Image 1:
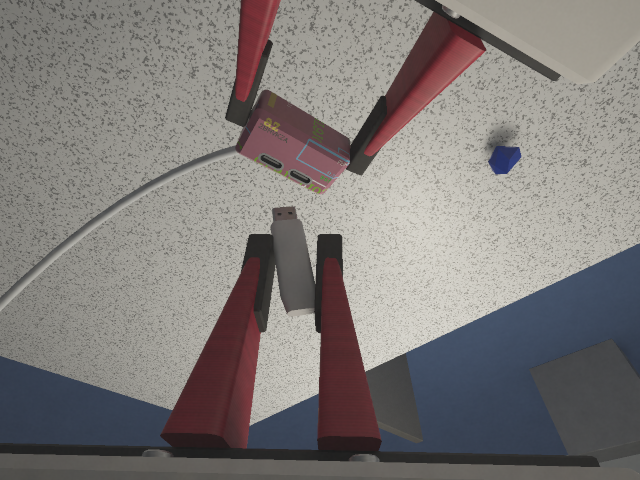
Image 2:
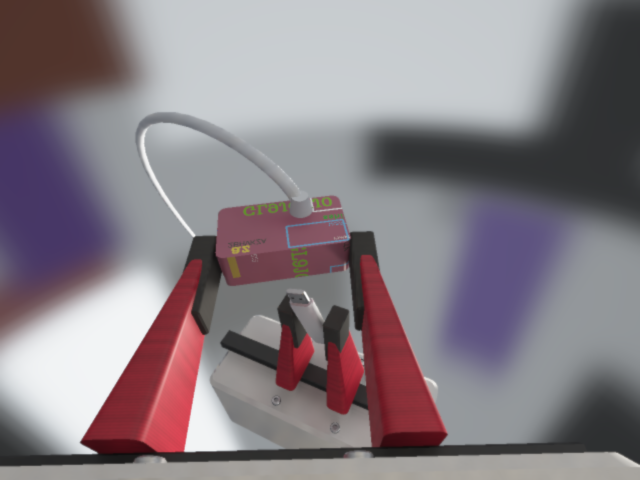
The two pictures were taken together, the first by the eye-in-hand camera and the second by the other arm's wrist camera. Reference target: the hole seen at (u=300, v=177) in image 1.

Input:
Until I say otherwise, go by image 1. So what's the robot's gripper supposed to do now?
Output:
Tilt the grasped part's rear end 16 degrees to the left, pivoting on its tip. Roll it 27 degrees clockwise, as seen from its rear end. Shift the grasped part 3.9 mm to the right and 4.6 mm further from the camera. Then slide it straight in.

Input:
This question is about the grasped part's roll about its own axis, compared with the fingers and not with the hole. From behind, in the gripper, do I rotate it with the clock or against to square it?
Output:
against

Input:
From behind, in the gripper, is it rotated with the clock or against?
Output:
with
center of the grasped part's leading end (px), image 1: [283, 208]
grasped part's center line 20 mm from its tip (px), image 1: [291, 256]
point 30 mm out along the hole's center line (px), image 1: [290, 232]
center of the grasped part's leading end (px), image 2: [294, 291]
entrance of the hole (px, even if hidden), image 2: [303, 243]
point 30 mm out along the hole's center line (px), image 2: [307, 292]
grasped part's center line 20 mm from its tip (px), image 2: [310, 318]
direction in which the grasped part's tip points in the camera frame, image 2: [-0.29, -0.68, -0.67]
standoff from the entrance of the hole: 23.9 mm
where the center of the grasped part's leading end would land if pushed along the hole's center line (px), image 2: [289, 251]
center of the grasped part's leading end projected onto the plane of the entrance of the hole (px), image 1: [292, 166]
